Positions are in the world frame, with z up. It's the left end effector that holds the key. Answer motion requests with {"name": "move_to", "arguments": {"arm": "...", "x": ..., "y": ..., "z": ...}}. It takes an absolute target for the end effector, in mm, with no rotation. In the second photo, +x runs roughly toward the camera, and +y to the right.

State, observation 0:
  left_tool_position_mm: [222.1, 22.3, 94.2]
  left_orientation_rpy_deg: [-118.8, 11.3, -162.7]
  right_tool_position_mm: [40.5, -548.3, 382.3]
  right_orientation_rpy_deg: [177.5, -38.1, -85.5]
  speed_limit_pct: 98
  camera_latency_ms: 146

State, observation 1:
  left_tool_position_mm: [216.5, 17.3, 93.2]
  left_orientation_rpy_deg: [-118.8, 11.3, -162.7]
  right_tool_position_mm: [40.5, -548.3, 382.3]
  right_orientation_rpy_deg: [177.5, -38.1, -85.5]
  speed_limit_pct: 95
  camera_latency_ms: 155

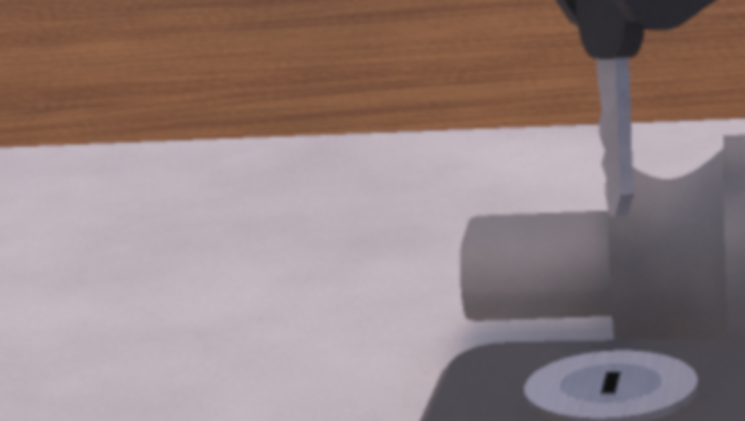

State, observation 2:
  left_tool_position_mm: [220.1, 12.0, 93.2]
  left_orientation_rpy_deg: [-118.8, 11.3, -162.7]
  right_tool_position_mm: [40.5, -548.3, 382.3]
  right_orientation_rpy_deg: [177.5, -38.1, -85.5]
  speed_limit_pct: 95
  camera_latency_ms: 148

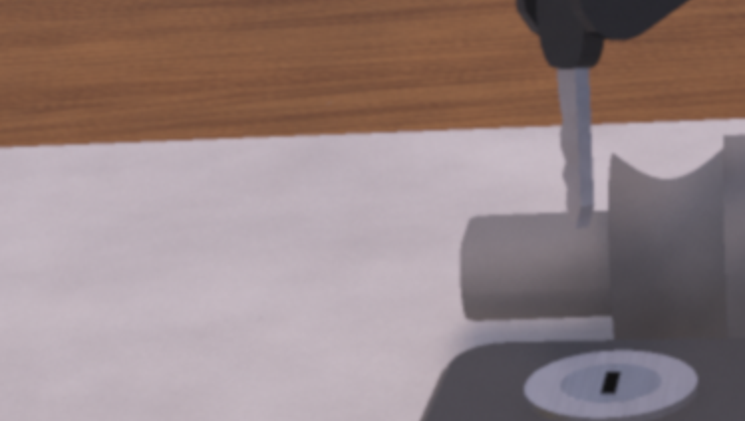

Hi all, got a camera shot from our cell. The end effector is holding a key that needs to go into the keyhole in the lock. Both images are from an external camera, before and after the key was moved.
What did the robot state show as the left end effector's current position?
[220.1, 12.0, 93.2]
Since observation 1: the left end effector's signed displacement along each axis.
[3.6, -5.3, 0.0]
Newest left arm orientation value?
[-118.8, 11.3, -162.7]
